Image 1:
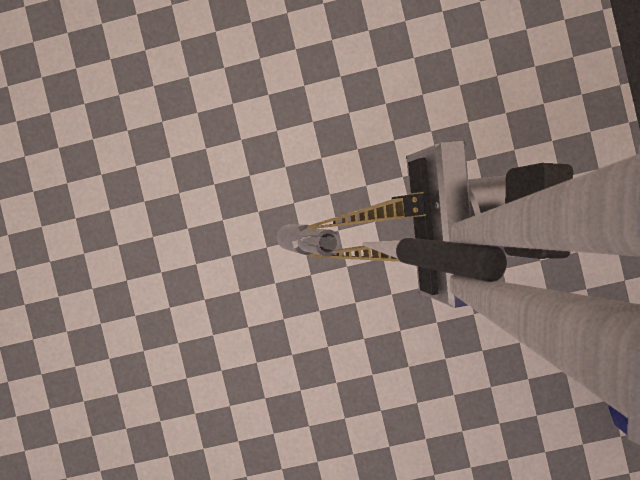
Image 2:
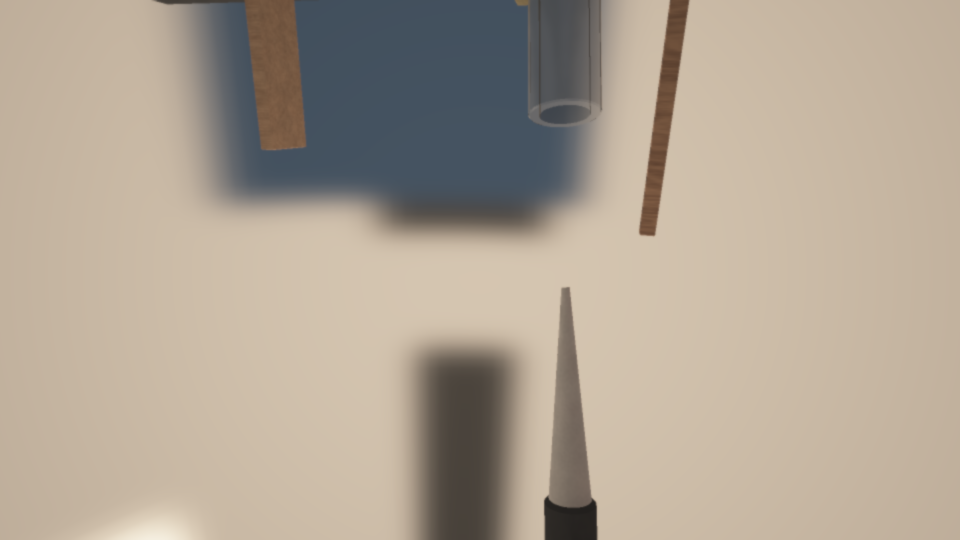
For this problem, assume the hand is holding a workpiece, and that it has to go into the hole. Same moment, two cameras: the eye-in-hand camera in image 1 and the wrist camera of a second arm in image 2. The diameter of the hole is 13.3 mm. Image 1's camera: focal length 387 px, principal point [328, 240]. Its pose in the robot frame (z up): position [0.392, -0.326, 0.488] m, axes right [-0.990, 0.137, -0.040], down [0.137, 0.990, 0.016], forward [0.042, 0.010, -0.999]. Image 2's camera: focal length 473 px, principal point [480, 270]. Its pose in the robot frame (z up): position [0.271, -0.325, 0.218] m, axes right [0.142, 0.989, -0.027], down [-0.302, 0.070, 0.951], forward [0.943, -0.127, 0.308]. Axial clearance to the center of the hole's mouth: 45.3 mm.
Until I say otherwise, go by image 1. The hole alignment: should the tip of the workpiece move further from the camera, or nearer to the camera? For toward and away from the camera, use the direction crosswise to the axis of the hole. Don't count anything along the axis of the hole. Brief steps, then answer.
Image 1: leading end at [363, 243], hole at [328, 243]
Image 2: leading end at [565, 287], hole at [564, 114]
Let g be the gap along the axis, d the offset away from image 1's camera, and s the offset downward in image 1
s ≈ -2.4 mm
In image 1 it looks 21.2 mm out along the axis: 0.32 g + 0.95 d + 0.01 s = 21.2
In image 2 it looks 39.8 mm out along the axis: 0.94 g - 0.34 d + 0.11 s = 39.8
Solving: g = 45.2 mm, d = 7.1 mm
So: Nearer

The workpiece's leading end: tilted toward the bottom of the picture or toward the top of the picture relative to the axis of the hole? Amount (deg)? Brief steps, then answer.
Leading end at [363, 243]
50 mm back along its center line: [406, 250]
If it were straight, that would be at [406, 249]
The difference has a component of 1.5 px toward the bottom of the picture
At about 2.11 px/mm, that's 1.5 / 2.11 = 0.7 mm
Its rear end leans asin(0.7 / 50) = 1° that way, so its leading end points toward the top of the picture
So: Up, 1 degree

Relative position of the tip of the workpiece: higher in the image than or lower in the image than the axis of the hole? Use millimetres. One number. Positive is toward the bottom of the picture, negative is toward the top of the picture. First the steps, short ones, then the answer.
Leading end at [363, 243], hole at [328, 243]
Gap along the axis ≈ 45.3 mm
Pushed straight in, it lands at [337, 240]
Its miss has a component of 3.5 px toward the top of the picture
Scale that way ≈ 1.42 px/mm
Offset = 3.5 / 1.42 = 2.5 mm
So: -2.5

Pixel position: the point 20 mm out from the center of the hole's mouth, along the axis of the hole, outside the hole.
[337, 244]

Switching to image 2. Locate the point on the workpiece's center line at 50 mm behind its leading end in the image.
[570, 498]

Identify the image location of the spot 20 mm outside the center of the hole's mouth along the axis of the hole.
[565, 190]

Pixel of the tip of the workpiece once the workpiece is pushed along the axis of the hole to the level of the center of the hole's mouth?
[564, 103]
